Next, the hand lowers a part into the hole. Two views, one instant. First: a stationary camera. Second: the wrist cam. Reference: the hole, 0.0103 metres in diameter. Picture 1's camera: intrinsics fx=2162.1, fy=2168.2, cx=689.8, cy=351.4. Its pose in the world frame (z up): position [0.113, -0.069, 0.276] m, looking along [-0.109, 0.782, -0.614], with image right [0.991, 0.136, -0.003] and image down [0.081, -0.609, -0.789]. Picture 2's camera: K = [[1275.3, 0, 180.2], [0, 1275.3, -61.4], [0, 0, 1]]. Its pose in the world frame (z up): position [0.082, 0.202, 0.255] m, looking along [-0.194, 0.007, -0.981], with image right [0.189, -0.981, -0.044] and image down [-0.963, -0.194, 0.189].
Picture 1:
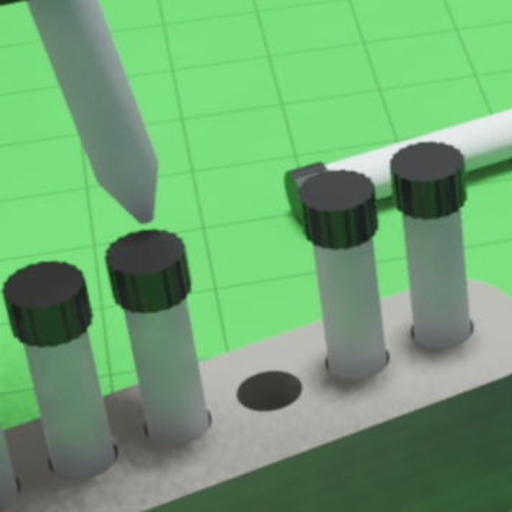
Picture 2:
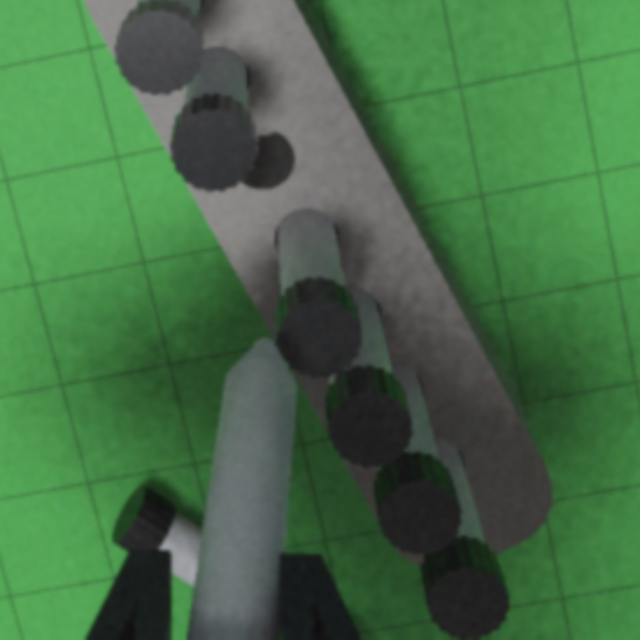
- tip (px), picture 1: (146,220)
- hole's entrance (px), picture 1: (269,390)
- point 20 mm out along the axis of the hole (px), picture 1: (253,287)
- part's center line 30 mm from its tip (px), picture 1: (76,36)
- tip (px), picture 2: (265,344)
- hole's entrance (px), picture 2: (262,159)
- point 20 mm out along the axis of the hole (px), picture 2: (265,209)
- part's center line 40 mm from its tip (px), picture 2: (237,593)
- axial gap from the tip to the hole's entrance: 0.0328 m
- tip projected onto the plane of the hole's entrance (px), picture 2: (261,242)
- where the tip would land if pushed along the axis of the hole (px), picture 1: (179,394)
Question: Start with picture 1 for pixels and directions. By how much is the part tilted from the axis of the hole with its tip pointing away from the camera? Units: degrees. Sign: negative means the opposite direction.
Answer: -8
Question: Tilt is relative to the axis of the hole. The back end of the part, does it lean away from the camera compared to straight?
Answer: Yes
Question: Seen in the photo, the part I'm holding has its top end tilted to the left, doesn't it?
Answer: Yes
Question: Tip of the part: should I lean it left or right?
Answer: Left.
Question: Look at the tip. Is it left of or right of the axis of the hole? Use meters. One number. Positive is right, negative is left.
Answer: -0.0137
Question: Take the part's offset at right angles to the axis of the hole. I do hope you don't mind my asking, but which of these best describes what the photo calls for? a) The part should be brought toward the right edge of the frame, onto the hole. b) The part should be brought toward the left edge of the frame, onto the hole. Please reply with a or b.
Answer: a
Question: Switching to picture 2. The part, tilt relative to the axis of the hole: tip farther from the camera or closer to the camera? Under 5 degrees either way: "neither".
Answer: closer
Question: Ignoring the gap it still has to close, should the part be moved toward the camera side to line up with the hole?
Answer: Yes
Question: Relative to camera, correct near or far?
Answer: Near
